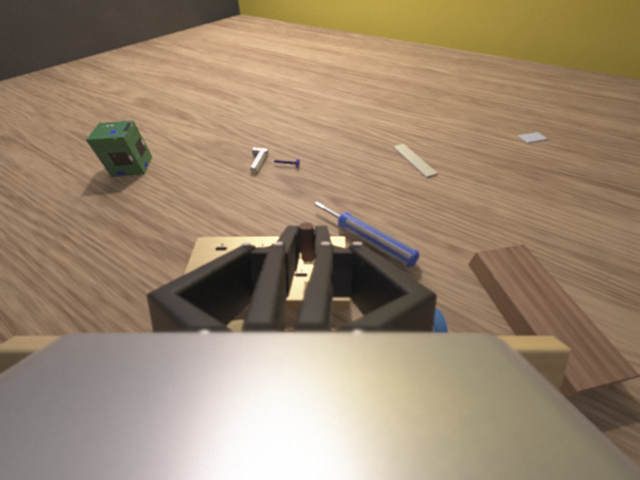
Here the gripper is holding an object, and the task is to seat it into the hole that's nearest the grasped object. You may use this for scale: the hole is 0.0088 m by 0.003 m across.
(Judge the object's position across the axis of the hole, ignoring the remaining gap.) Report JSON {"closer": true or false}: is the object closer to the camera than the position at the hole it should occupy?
{"closer": false}
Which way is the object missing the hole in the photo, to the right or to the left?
It's missing it to the right.
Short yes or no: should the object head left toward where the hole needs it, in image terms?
Yes
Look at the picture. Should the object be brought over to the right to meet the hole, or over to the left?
left
